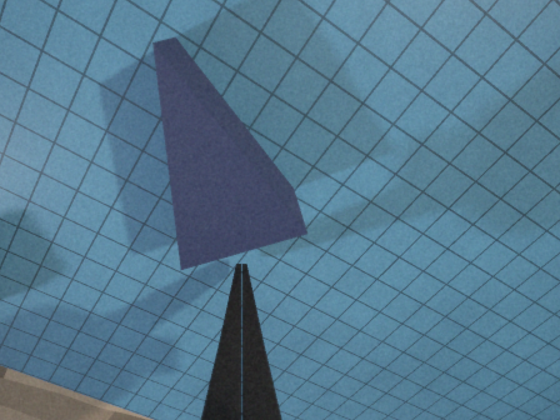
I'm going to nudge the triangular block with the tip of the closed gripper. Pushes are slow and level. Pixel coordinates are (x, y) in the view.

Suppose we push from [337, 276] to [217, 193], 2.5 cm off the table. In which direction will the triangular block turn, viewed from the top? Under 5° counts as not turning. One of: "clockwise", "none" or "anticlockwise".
none
